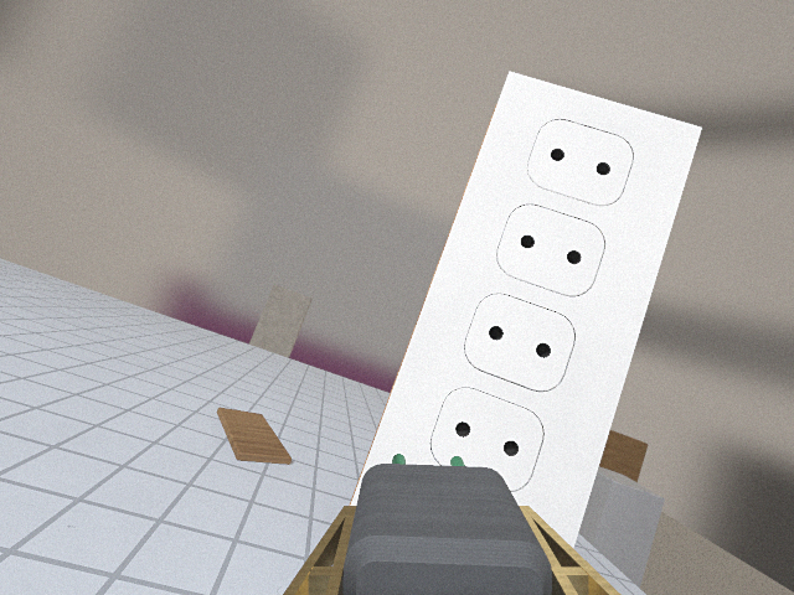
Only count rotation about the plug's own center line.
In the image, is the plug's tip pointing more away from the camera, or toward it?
Away

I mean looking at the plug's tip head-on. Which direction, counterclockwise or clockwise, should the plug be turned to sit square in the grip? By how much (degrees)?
2° clockwise

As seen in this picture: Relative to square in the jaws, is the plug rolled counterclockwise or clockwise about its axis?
Clockwise
